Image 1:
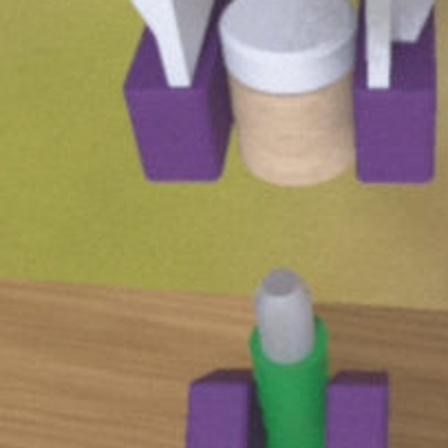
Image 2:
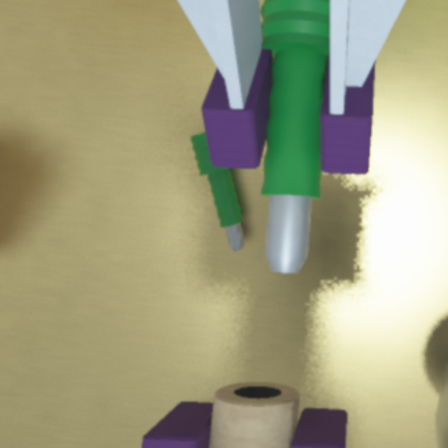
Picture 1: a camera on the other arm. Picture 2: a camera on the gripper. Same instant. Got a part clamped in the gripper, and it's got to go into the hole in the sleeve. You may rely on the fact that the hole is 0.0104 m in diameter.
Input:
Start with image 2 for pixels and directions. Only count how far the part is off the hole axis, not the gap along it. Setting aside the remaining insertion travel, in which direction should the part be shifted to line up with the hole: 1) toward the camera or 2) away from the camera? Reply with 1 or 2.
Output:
2
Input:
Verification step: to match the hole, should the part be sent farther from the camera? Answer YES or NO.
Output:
YES
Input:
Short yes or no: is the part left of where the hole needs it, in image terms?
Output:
No
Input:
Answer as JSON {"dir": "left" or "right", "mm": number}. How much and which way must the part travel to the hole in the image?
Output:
{"dir": "left", "mm": 3.6}
